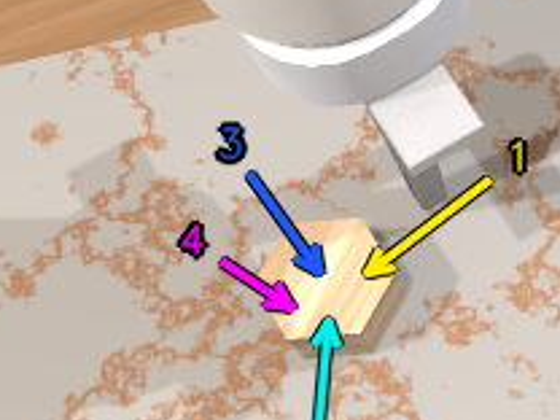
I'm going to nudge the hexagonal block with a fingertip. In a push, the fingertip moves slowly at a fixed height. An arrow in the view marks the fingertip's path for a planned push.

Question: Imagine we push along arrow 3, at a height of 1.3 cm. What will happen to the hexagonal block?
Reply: It slides along with almost no turn.
